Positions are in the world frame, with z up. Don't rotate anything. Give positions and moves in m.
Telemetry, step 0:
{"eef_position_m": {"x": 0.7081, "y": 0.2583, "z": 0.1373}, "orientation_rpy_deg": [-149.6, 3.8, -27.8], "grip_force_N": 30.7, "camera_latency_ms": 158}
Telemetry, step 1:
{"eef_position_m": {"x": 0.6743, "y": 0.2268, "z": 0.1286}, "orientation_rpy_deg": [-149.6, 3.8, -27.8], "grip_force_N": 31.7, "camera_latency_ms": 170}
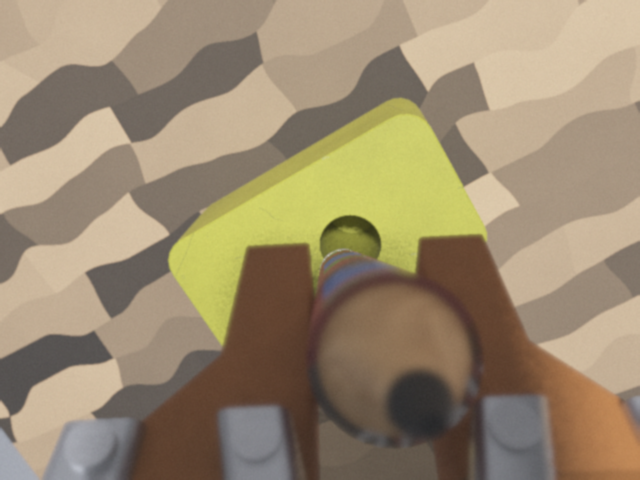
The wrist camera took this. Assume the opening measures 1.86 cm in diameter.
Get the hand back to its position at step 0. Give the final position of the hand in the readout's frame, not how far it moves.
{"x": 0.7081, "y": 0.2583, "z": 0.1373}
